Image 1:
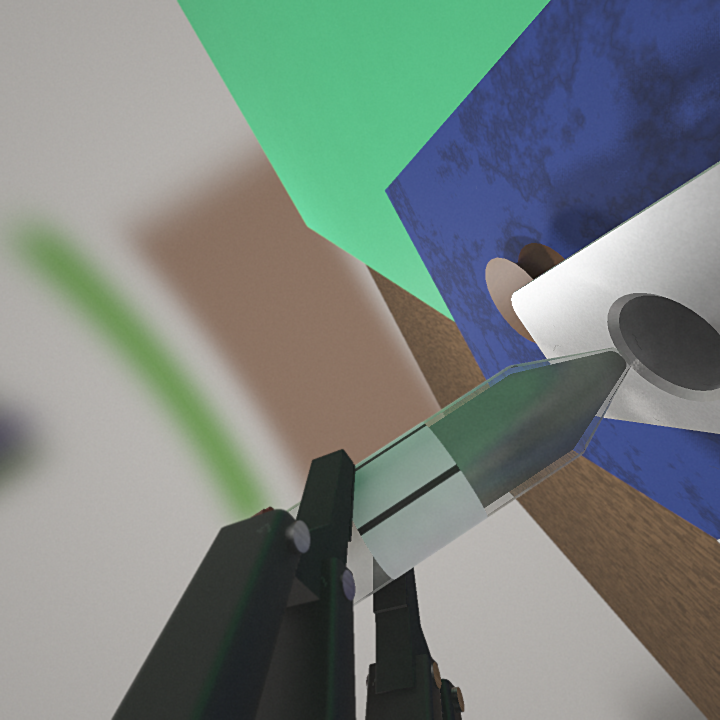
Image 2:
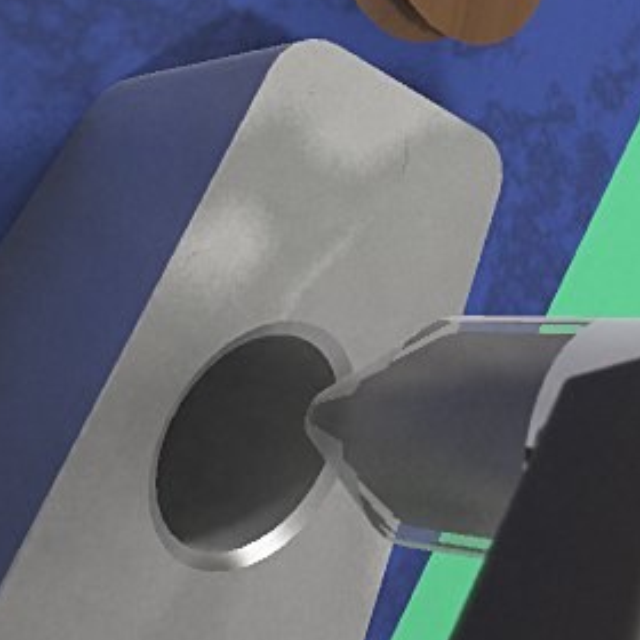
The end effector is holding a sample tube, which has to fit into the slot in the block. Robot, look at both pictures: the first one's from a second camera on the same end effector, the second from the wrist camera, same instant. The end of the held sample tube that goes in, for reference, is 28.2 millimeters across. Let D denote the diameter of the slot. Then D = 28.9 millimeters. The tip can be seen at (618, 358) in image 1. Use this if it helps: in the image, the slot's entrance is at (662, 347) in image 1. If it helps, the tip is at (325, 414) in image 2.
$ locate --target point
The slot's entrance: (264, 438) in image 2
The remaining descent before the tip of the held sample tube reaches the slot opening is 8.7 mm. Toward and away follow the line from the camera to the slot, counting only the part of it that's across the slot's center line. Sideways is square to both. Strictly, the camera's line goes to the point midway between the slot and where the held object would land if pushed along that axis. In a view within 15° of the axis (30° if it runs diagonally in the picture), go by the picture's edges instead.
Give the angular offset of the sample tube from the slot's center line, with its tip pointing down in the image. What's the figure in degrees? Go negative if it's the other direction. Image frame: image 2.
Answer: -1
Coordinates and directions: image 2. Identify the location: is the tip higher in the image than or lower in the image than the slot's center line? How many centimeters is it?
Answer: 0.36 cm higher
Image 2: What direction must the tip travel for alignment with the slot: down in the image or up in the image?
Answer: Down
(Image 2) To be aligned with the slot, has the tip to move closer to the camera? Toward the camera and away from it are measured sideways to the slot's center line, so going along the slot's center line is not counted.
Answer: Yes
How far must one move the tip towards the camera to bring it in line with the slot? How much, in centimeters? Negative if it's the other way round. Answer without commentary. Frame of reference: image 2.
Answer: 0.29
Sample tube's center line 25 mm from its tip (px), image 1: (542, 408)
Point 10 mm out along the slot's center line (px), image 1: (630, 368)
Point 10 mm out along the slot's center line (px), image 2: (307, 441)
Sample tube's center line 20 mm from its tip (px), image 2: (416, 422)
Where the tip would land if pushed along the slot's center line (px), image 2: (289, 412)
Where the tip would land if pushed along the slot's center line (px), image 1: (645, 341)
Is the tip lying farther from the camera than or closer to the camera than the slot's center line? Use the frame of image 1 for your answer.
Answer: Farther
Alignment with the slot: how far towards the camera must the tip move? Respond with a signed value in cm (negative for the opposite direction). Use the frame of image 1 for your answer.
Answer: 0.29
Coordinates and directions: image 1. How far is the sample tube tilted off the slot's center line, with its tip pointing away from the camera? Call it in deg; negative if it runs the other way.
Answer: 1
